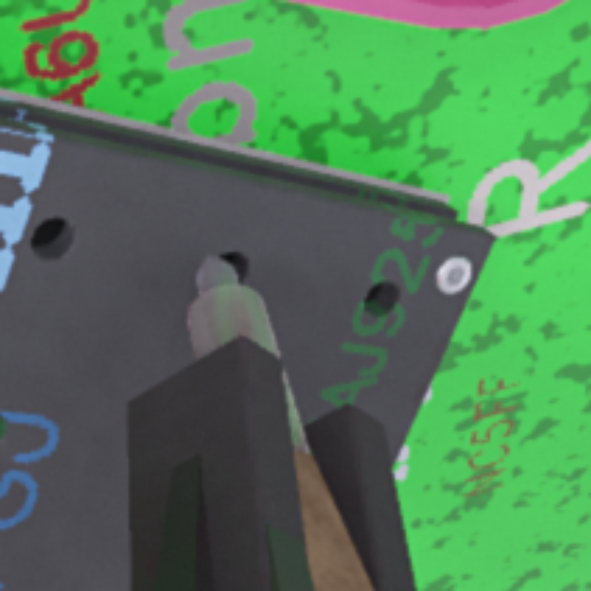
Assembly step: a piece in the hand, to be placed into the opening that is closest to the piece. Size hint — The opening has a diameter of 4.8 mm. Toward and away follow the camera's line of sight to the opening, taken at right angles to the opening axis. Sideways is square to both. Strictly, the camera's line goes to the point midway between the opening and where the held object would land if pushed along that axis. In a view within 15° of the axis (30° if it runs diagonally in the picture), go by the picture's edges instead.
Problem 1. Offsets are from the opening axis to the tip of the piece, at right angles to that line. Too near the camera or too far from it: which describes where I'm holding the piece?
Too near the camera.

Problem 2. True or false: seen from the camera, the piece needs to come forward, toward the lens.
False

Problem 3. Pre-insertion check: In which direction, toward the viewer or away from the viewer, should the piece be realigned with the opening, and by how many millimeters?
Away from the viewer, 3.0 mm

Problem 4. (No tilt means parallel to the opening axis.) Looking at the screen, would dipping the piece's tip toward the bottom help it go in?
Yes

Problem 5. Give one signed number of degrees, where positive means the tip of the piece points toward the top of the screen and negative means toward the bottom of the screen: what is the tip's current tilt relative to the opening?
20

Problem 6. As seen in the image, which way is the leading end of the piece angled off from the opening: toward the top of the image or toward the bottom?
top
